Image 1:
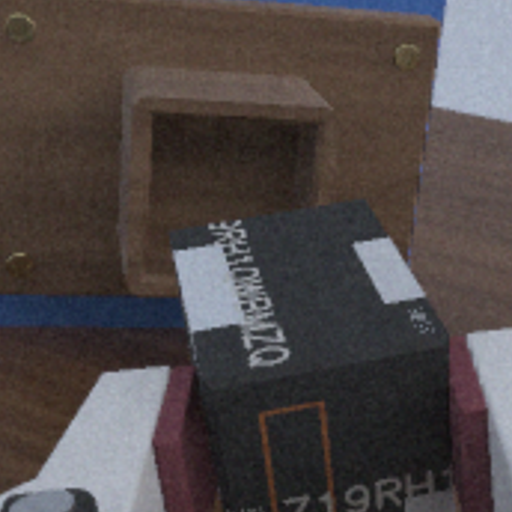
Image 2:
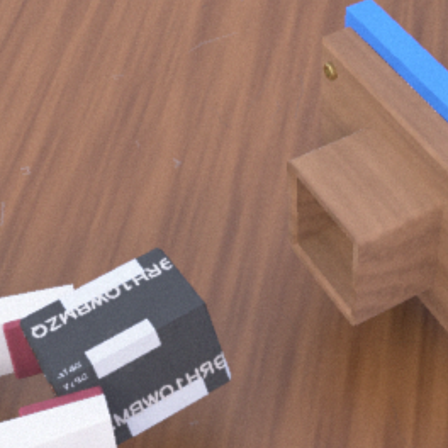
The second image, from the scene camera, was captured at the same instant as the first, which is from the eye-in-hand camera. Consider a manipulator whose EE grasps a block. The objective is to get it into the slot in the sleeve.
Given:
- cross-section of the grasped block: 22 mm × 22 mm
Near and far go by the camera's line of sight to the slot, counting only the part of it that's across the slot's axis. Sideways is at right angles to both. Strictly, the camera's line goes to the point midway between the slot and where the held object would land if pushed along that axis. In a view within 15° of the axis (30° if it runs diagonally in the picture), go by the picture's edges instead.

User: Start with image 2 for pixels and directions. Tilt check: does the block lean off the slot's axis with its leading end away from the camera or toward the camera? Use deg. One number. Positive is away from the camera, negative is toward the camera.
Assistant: -4
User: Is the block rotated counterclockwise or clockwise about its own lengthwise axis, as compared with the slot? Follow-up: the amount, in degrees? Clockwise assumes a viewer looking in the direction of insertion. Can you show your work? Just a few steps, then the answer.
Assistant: Across its leading end, its midline runs from (183, 275) to (208, 346)
Matched to the slot, that would run from (188, 282) to (204, 340)
So it's rolled about 12° counterclockwise
Answer: Counterclockwise, 12°
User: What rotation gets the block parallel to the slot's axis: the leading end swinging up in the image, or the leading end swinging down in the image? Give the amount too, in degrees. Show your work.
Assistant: Leading end at (196, 312)
30 mm back along its center line: (62, 385)
If it were straight, that would be at (59, 375)
The difference has a component of 10.0 px down in the image
At about 5.13 px/mm, that's 10.0 / 5.13 = 1.9 mm
Its back end leans asin(1.9 / 30) = 4° that way, so its leading end points up in the image
Answer: Down, 4°
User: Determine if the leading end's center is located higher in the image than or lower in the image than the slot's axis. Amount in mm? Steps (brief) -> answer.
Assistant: Leading end at (196, 312), slot at (321, 244)
Gap along the axis ≈ 30.5 mm
Pushed straight in, it lands at (323, 252)
Its miss has a component of 8.9 px down in the image
Scale that way ≈ 4.71 px/mm
Offset = 8.9 / 4.71 = 1.9 mm
Answer: Lower, 1.9 mm
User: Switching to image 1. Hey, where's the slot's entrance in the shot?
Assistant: (231, 203)
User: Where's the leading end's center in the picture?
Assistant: (277, 298)
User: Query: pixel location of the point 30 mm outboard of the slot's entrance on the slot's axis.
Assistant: (268, 282)
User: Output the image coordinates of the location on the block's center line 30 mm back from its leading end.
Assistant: (335, 449)
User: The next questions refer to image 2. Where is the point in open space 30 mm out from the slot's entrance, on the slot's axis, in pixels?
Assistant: (195, 302)
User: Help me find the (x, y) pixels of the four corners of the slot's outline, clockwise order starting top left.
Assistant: (293, 174), (350, 243), (348, 313), (294, 244)
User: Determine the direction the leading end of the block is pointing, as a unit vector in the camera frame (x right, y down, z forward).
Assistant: [0.85, -0.44, 0.29]
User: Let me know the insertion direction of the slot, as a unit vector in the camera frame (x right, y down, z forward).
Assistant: [0.86, -0.37, 0.36]
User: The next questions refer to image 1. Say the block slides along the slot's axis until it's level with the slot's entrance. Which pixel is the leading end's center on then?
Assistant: (238, 215)
